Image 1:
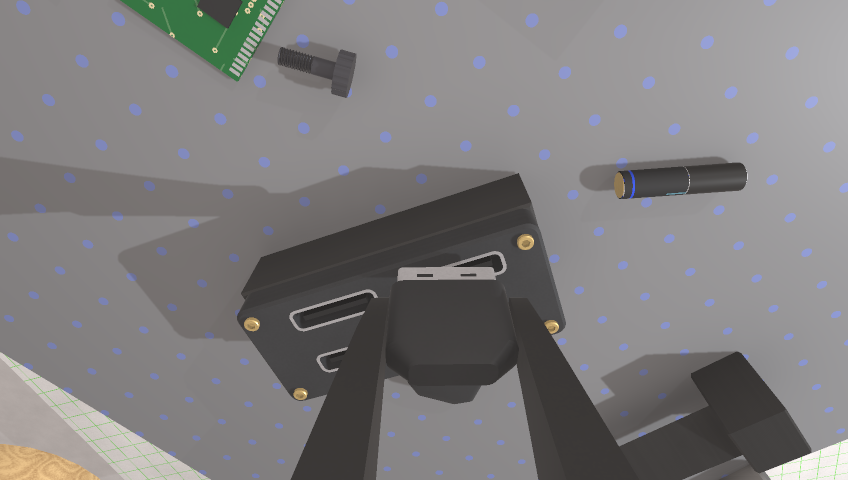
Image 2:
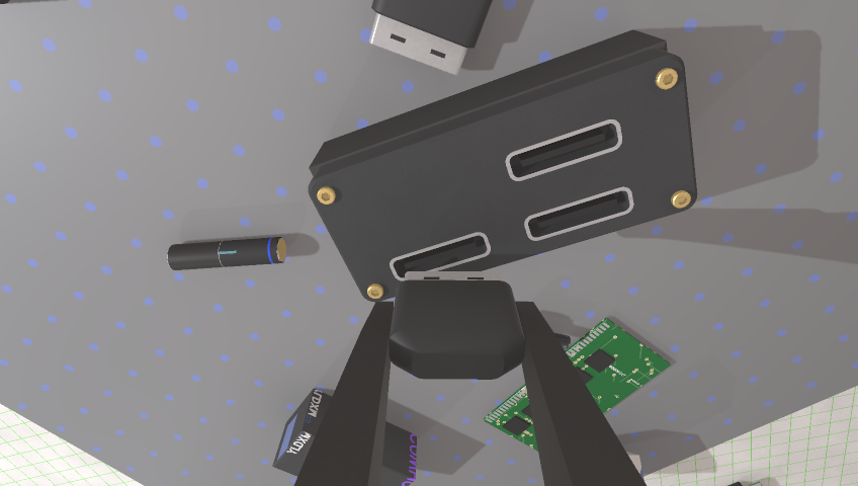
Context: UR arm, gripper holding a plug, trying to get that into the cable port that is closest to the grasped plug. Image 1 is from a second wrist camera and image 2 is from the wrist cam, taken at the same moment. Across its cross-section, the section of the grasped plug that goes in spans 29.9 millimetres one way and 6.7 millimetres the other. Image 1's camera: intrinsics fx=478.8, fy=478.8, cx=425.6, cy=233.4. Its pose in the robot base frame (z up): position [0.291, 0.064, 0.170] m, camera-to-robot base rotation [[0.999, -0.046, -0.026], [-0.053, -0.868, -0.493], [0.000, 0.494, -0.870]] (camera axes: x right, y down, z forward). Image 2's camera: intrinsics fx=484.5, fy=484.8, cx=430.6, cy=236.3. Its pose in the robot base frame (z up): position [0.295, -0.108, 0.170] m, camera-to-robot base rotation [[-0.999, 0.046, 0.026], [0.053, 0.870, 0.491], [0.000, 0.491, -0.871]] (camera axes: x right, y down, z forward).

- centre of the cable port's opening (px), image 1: (457, 274)
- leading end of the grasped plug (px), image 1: (445, 275)
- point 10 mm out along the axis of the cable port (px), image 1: (459, 292)
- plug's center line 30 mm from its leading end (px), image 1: (451, 346)
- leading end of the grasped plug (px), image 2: (452, 280)
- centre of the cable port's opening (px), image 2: (439, 257)
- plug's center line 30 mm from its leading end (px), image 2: (456, 341)
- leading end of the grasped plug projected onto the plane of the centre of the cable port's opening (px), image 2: (452, 268)
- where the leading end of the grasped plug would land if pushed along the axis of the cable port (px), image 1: (445, 263)
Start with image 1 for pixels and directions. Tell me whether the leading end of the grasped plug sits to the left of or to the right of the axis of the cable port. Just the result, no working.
left
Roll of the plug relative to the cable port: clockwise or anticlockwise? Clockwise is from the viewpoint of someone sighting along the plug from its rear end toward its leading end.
clockwise
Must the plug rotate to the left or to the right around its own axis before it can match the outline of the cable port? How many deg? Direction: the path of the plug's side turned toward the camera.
left, 20°
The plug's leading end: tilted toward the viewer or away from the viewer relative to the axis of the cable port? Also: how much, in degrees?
toward, 4°
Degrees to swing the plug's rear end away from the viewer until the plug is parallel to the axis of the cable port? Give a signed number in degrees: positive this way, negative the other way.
-4
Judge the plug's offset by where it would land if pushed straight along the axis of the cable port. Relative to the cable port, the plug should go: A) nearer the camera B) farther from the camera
B
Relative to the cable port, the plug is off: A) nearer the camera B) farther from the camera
A
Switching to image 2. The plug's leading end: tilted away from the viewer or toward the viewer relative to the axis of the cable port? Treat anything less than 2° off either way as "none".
away
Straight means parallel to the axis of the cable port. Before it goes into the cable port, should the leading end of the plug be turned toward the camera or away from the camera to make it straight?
toward
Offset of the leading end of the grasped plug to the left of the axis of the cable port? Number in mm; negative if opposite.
-3.8
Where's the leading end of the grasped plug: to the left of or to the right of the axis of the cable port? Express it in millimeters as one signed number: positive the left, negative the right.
-3.8
